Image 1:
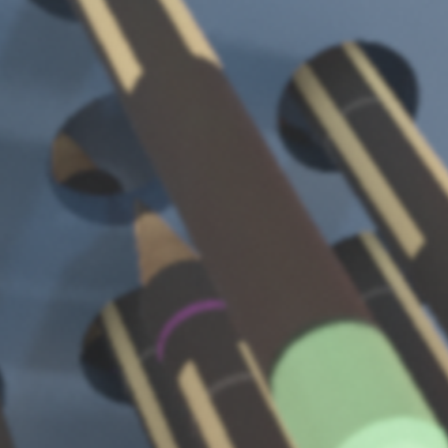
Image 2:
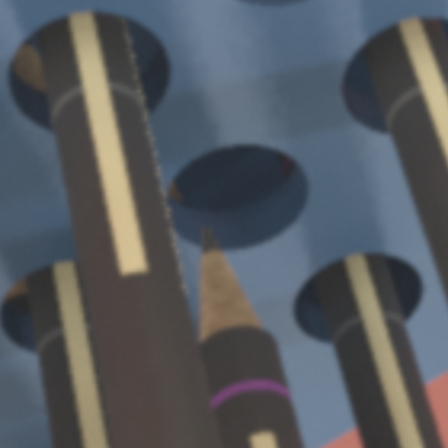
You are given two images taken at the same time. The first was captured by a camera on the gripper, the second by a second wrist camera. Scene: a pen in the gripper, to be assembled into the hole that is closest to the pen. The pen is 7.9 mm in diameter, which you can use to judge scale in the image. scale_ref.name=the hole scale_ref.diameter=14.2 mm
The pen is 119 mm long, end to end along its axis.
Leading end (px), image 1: (137,202)
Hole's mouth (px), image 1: (125,158)
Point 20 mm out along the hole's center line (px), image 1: (183,276)
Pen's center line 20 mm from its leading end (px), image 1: (195,322)
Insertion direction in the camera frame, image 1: [-0.39, -0.50, 0.77]
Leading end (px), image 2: (205,230)
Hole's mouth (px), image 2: (236,199)
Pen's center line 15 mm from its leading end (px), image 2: (233,344)
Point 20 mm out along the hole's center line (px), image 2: (277,353)
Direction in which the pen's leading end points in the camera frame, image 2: [-0.25, -0.79, 0.56]
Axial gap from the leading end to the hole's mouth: 0.8 mm
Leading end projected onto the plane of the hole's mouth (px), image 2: (204,224)
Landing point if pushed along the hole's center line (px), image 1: (135,198)

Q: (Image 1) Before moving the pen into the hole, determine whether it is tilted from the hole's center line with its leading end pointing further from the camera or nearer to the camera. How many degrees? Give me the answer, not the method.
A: 0°

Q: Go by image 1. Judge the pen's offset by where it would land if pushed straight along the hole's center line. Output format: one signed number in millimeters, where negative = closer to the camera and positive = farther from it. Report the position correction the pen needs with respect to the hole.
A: -4.3

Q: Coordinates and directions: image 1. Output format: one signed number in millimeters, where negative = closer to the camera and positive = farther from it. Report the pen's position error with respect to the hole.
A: 4.3
